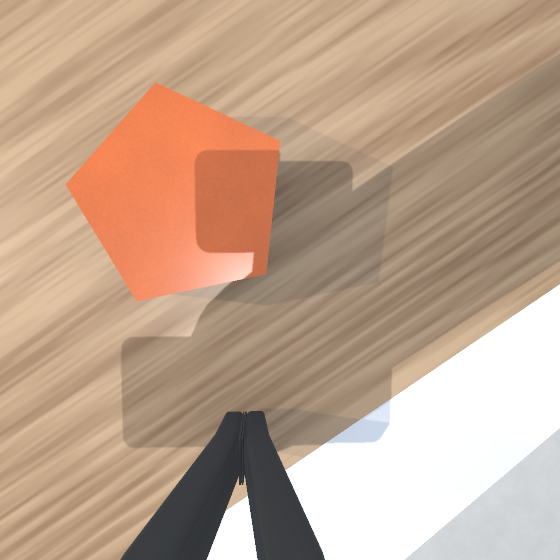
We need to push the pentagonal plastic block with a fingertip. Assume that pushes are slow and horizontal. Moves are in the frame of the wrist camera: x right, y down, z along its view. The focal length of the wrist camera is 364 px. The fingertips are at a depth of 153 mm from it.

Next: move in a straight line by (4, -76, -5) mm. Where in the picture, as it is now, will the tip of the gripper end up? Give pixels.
(253, 250)

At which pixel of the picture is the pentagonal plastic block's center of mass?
(190, 203)

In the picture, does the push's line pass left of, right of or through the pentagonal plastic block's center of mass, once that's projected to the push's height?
Right of it

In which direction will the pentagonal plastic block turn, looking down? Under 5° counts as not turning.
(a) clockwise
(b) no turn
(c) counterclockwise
c

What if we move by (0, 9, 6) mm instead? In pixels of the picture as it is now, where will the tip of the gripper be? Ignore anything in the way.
(246, 446)

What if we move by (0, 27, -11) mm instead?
(242, 511)
